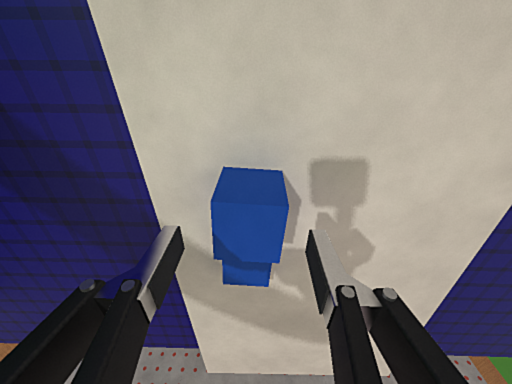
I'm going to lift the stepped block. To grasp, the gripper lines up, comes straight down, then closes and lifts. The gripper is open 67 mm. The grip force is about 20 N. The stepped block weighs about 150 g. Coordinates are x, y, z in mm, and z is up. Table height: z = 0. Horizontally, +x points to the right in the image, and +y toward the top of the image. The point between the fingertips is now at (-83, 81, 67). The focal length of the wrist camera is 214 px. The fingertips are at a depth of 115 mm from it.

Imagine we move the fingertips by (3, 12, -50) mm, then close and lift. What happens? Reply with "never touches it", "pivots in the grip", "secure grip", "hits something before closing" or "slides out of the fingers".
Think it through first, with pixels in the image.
Open fingertips: (206, 176) and (301, 178)
Their height above the table: 18 mm
Way in: clear.
The fingers overlap it by 32 mm from their tips.
Width at the pads: 45 mm
Once gripped, the pads press on it head-on.
Weight: about 150 g
Center of mass: (249, 228), 44 mm horizontally from the middle of where it's gripped
The pads can hold that.
Answer: secure grip

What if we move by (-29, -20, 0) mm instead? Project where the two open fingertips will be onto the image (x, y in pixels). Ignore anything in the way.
(140, 261) and (253, 264)

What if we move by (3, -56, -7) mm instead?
(204, 289) and (300, 292)

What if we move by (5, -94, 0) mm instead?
(210, 329) and (297, 331)

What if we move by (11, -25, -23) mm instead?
(215, 242) and (312, 244)

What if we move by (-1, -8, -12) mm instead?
(189, 234) and (299, 237)

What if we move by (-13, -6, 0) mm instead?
(160, 245) and (281, 249)
